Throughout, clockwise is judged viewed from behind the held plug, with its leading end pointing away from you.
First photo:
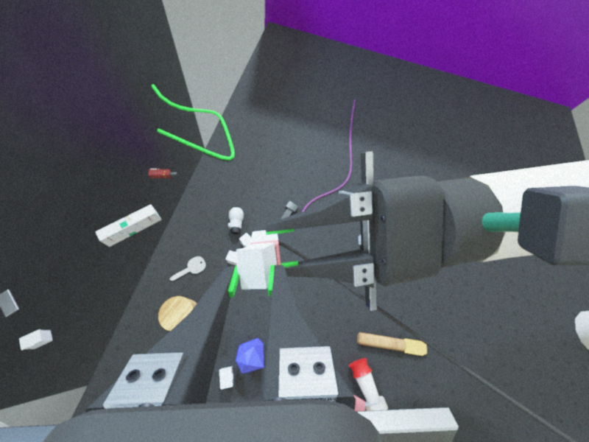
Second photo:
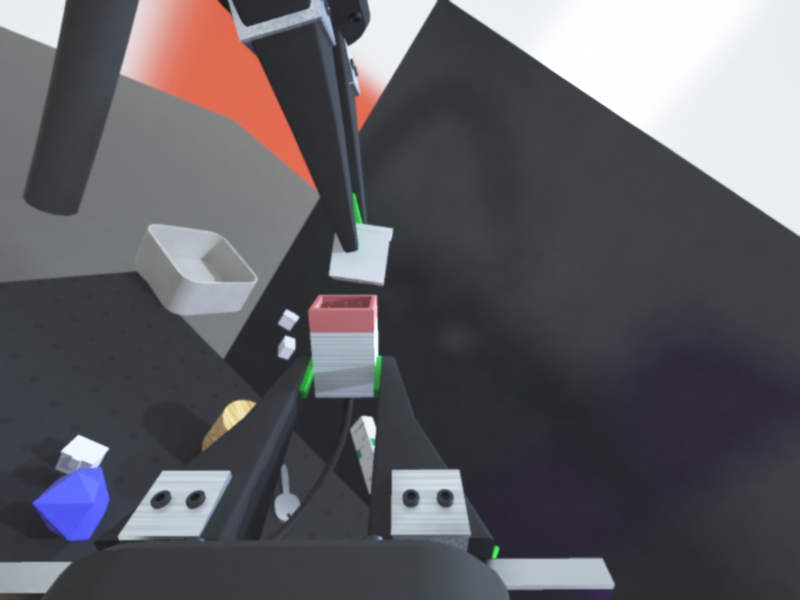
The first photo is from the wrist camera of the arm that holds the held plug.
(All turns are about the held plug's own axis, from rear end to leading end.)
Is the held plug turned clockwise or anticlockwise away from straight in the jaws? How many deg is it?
Anticlockwise, 5°
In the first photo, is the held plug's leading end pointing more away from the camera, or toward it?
Away
